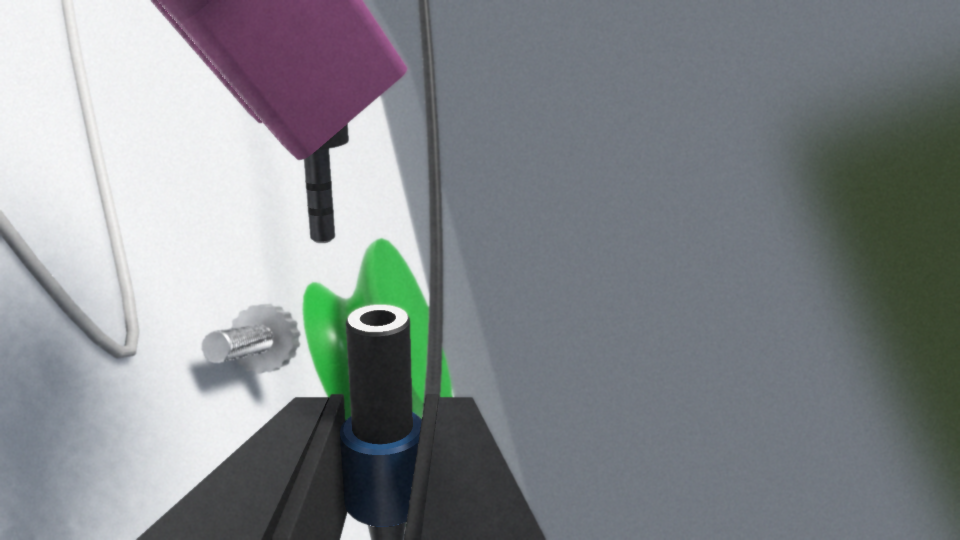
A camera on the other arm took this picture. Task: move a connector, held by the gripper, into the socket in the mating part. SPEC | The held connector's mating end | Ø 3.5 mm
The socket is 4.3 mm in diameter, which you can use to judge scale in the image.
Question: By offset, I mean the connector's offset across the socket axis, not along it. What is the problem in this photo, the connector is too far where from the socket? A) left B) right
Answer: A
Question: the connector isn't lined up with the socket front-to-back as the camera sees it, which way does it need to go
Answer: forward, toward the camera
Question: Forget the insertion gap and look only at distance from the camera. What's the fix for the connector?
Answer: Move it toward the camera.
